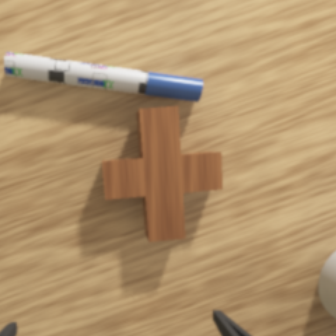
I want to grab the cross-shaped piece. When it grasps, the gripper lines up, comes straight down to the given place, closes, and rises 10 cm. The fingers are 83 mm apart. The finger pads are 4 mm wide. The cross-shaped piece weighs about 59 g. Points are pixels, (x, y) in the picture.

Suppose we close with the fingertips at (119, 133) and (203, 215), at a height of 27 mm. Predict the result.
The fingers miss it, and close on air.
